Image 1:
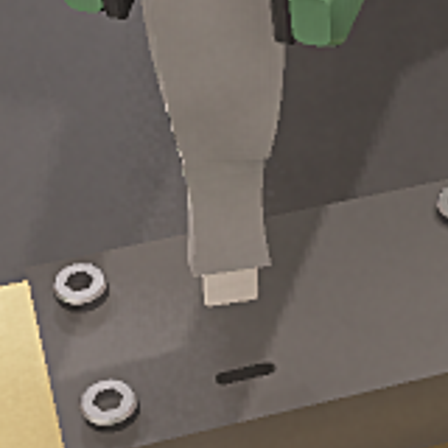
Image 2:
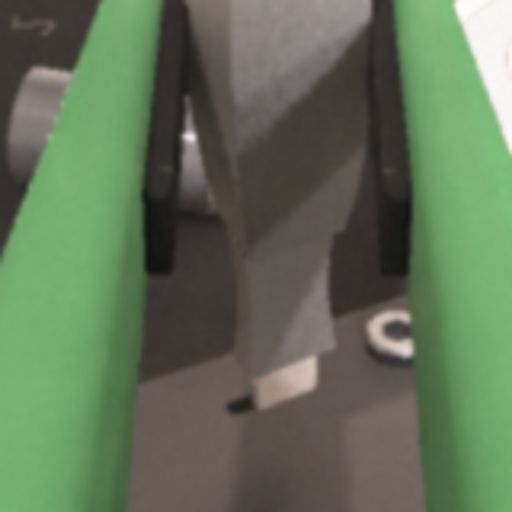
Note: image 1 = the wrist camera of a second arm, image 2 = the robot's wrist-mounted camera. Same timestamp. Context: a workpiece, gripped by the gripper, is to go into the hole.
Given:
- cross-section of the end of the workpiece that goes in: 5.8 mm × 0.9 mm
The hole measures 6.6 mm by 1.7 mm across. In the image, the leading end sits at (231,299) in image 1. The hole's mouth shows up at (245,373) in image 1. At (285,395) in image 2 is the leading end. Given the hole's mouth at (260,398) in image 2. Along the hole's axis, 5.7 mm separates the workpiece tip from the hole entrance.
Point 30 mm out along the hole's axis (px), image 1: (209,164)
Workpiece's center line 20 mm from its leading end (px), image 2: (281,227)
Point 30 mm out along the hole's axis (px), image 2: (267,129)
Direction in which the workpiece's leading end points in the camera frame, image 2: [0.03, 0.80, 0.60]
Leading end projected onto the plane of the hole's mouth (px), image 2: (283,442)
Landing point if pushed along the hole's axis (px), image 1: (237,334)
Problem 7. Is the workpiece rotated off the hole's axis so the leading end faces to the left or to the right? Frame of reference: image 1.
Left
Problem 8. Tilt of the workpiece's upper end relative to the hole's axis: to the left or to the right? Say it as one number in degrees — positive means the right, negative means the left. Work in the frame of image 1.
4
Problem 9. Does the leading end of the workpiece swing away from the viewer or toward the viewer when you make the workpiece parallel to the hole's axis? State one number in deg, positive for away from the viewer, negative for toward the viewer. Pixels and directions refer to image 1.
4
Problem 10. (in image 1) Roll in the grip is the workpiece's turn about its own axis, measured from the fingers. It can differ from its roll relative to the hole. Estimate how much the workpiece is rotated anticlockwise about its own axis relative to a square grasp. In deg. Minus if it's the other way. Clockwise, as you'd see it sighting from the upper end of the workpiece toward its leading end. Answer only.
27
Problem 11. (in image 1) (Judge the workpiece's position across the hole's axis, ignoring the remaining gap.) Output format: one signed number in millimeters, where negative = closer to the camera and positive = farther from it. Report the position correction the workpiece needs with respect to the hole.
-5.6
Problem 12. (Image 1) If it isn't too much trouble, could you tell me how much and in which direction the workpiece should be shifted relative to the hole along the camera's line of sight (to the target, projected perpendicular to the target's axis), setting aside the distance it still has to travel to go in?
5.6 mm toward the camera
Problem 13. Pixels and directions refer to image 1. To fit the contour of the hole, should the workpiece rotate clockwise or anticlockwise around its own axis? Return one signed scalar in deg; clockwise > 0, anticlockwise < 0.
0
